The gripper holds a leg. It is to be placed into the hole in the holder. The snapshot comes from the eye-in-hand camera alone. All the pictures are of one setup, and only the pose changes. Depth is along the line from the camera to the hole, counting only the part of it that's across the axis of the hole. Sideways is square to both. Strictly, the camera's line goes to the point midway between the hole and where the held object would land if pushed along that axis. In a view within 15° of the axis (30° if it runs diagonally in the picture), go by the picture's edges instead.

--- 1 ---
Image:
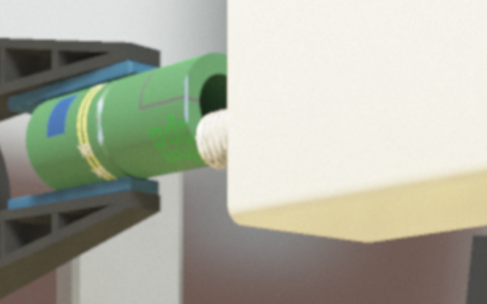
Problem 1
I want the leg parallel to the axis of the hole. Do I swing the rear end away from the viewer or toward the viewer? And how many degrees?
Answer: 0 deg
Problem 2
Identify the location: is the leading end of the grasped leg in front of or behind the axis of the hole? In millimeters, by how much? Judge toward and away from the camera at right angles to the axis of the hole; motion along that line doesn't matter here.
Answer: in front, 3.2 mm
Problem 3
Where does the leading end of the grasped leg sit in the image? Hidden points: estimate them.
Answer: (215, 141)
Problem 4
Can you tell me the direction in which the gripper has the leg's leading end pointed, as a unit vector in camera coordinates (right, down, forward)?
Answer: [-0.72, 0.00, 0.70]

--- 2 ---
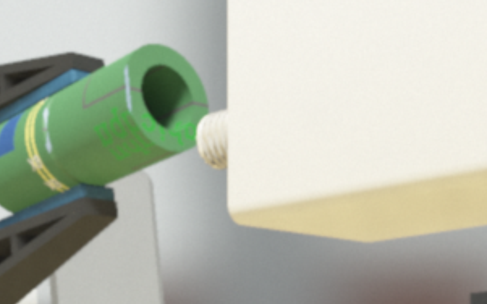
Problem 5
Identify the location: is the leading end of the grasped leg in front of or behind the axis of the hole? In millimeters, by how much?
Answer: behind, 2.2 mm
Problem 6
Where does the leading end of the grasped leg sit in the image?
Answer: (215, 141)
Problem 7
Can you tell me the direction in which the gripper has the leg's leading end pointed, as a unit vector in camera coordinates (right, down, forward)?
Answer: [-0.72, 0.00, 0.70]

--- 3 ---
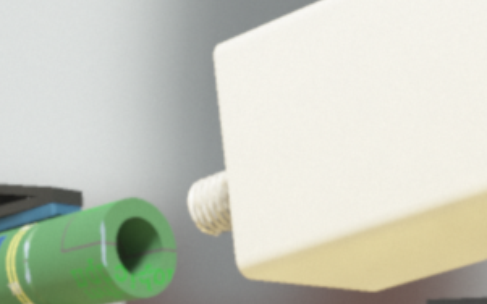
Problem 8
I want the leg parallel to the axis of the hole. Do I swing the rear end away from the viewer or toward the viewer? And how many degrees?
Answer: toward, 2 deg
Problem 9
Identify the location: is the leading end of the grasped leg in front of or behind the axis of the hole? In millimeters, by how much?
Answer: in front, 3.2 mm
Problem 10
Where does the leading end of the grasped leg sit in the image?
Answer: (207, 208)
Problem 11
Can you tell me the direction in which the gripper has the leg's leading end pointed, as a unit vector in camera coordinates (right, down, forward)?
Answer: [-0.74, 0.15, 0.66]

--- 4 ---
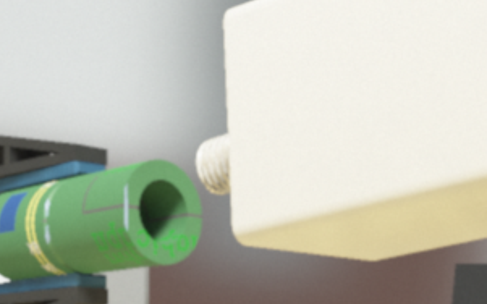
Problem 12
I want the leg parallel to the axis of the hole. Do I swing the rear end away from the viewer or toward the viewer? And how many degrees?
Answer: toward, 1 deg
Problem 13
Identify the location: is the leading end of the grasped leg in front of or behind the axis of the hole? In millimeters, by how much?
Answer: behind, 1.6 mm
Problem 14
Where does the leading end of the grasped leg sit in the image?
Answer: (215, 167)
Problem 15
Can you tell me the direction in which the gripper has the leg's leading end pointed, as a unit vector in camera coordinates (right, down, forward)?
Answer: [-0.72, 0.06, 0.70]
